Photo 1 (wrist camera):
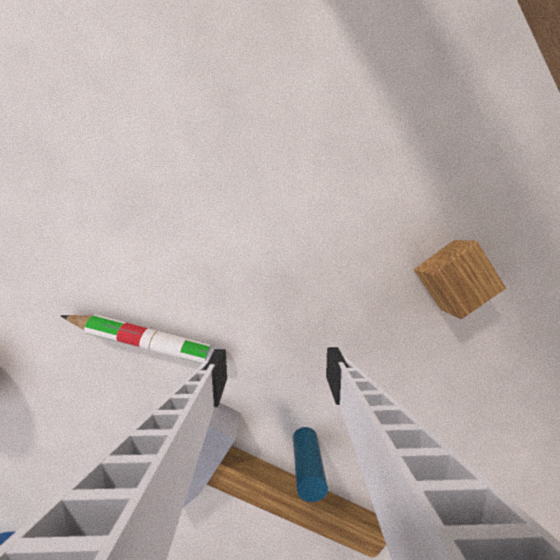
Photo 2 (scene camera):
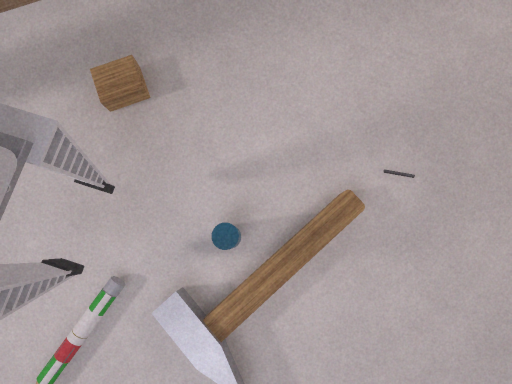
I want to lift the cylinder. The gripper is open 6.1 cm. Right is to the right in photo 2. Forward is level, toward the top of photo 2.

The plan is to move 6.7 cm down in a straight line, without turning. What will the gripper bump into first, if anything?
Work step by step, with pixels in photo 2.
Path of the gripper's tip: (87, 225) to (120, 228)
Height above the table: 5.6 cm to -1.1 cm
After 5.7 cm, a finger hits the table at (120, 190).
Answer: The table
